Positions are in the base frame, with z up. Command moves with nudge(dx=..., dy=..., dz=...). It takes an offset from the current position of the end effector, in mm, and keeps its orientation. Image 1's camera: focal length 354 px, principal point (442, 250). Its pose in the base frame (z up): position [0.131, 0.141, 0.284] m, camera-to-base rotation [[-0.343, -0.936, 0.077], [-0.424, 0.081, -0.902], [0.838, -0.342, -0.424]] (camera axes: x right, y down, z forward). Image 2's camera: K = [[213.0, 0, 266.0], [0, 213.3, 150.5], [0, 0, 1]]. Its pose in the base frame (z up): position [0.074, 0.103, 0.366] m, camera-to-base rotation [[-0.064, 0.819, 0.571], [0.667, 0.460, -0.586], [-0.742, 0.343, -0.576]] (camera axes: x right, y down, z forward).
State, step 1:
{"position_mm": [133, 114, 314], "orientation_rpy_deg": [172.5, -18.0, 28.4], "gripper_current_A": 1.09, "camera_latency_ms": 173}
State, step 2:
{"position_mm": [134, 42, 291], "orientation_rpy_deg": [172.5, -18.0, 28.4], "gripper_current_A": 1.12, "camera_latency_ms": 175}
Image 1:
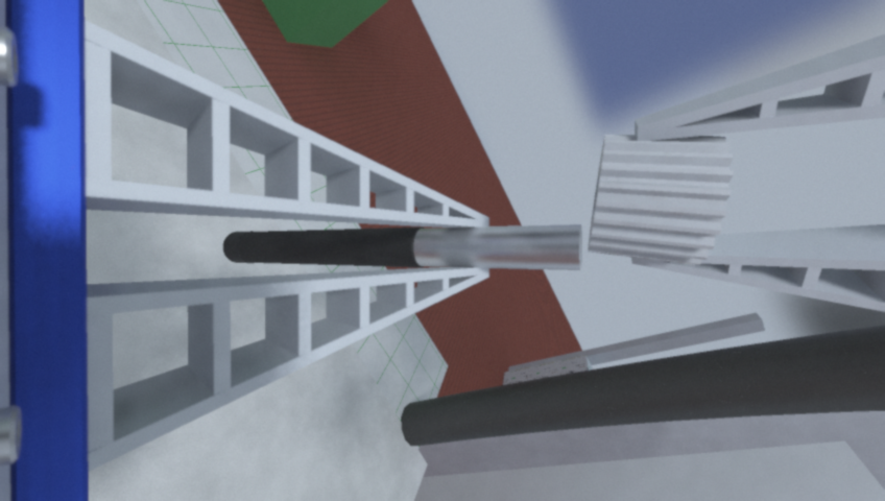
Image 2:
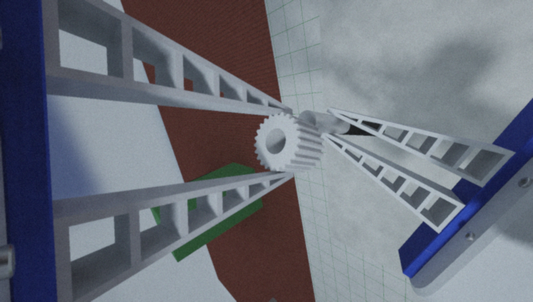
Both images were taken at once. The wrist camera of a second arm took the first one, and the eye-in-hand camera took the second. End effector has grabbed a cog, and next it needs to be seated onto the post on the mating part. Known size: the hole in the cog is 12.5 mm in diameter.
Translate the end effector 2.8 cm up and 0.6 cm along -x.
nudge(dx=-6, dy=0, dz=28)
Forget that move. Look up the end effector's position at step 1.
[133, 114, 314]
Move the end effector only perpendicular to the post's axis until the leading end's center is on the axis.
nudge(dx=-12, dy=-5, dz=-5)
